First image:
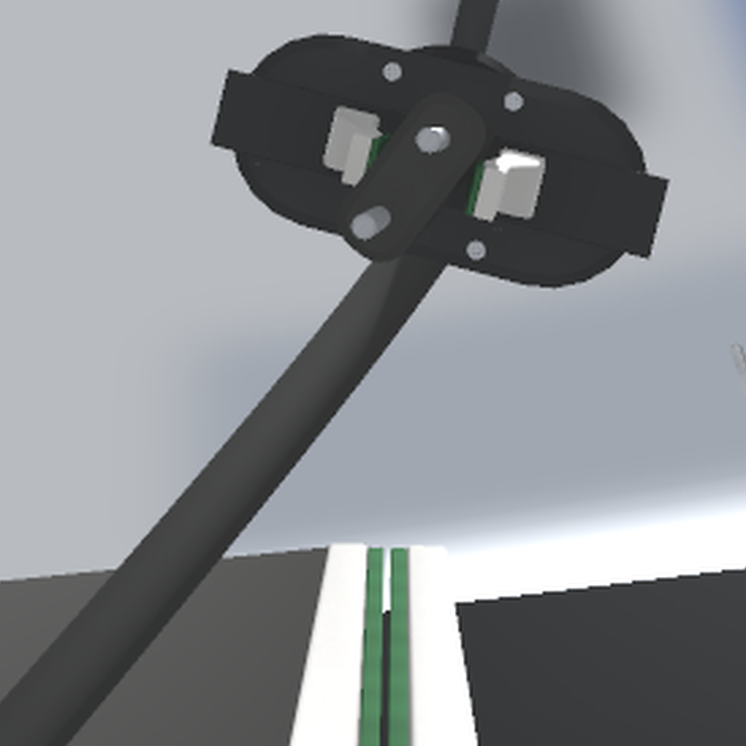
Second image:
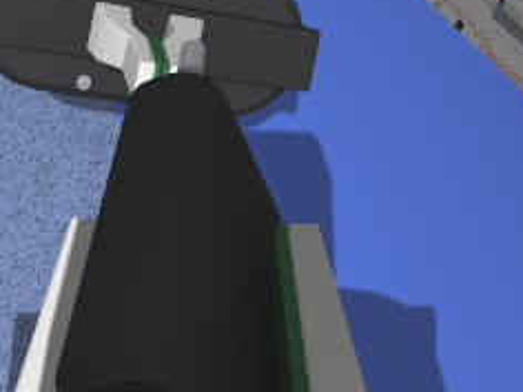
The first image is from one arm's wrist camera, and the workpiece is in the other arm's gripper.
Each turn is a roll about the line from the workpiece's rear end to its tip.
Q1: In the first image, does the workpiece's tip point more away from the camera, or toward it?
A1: toward
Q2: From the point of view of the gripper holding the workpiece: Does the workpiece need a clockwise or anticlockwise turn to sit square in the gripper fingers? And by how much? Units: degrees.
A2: 22.9 degrees clockwise
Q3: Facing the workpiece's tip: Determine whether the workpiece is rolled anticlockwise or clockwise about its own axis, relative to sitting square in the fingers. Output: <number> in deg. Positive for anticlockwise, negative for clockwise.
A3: -22.9
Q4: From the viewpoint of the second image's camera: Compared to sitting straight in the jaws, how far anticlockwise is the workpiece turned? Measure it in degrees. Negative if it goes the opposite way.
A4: 22.9
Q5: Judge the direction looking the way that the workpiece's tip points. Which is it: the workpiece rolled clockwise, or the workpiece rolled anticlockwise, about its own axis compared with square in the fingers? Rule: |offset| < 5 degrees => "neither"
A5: anticlockwise
